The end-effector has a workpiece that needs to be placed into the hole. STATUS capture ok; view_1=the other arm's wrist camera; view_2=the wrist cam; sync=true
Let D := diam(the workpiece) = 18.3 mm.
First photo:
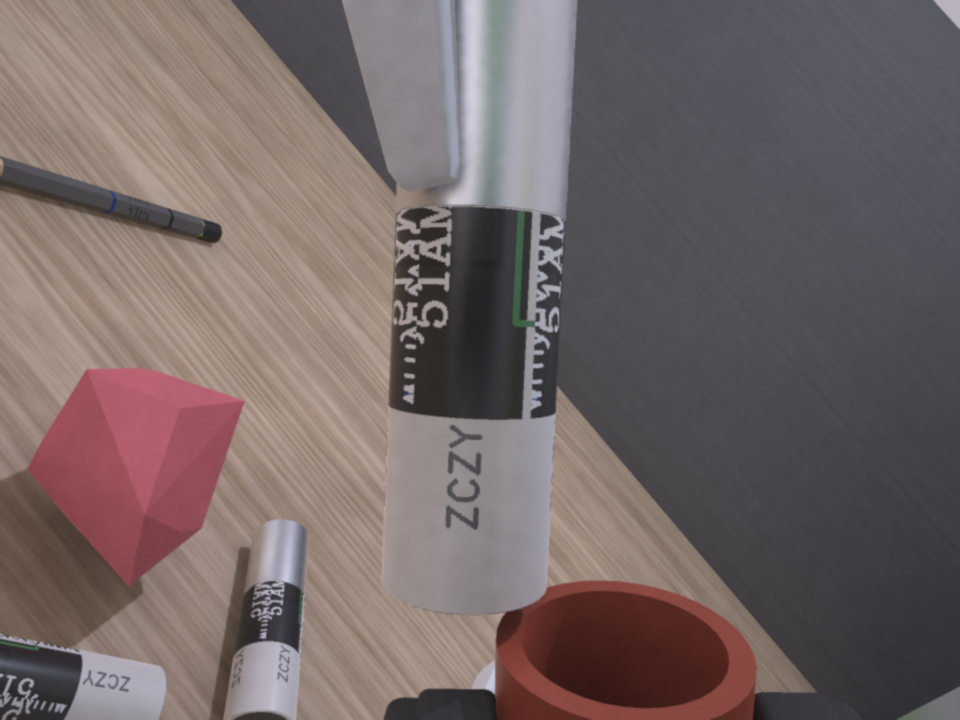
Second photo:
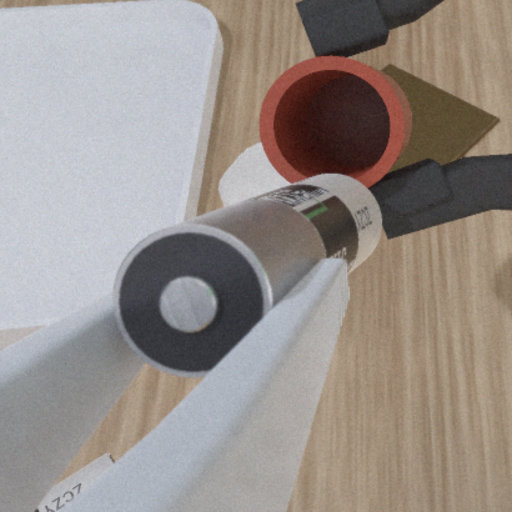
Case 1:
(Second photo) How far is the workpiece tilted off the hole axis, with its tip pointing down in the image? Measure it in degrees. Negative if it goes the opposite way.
-1
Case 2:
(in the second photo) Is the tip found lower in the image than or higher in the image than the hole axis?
lower
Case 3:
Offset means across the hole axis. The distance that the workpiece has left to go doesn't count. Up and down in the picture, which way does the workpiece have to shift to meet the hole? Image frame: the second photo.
Up
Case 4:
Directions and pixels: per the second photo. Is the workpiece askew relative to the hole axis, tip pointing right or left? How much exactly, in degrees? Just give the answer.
right, 7°
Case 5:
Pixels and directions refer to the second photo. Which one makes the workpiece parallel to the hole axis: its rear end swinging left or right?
right
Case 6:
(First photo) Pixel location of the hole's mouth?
(622, 641)
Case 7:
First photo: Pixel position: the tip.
(464, 583)
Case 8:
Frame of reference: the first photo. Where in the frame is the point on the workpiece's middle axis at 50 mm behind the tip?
(484, 127)
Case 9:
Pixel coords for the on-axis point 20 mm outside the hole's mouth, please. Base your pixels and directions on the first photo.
(631, 457)
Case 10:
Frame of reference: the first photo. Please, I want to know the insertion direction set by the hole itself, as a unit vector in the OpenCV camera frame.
[-0.01, 0.98, 0.18]
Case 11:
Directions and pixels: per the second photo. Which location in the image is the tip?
(332, 222)
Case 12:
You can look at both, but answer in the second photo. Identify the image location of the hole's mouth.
(332, 126)
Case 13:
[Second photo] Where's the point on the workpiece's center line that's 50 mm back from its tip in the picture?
(237, 276)
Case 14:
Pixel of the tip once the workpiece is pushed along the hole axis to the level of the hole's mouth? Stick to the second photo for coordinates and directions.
(334, 220)
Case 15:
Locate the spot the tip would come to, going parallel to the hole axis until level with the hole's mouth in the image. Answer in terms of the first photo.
(463, 609)
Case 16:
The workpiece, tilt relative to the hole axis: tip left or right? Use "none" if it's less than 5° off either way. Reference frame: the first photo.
none
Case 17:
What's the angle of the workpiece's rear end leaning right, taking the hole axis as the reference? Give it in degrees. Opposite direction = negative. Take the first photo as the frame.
1
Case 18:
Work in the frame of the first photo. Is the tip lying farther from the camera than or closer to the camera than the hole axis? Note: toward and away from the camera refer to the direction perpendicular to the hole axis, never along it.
farther
